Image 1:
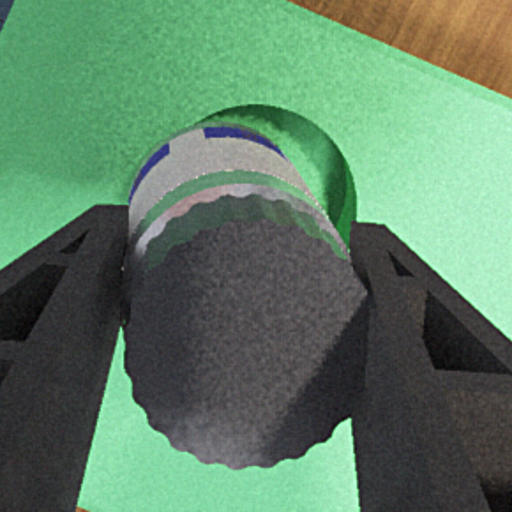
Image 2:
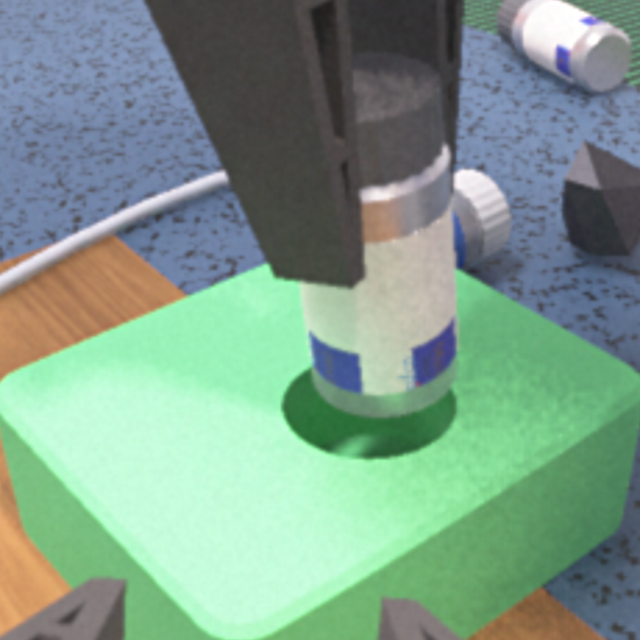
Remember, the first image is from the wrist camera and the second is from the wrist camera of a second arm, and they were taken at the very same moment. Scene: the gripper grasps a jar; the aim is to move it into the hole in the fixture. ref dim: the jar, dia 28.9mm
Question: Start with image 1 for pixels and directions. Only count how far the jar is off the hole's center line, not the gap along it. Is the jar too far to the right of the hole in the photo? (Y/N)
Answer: N
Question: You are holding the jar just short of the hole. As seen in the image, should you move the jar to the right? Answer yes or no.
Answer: Yes
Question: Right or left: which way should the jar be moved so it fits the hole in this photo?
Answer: right
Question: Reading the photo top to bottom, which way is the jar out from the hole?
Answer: Toward the top
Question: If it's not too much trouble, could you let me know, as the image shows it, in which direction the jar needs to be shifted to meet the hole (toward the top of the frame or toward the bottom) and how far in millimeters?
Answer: Toward the bottom of the frame, 0.6 mm
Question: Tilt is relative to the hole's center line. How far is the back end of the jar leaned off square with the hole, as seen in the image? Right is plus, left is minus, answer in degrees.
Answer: 5.6°
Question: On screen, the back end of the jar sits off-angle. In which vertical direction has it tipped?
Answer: Down
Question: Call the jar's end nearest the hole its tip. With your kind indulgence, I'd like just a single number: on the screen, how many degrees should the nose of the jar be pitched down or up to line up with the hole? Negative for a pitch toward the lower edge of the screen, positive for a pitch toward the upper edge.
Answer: -2.4°
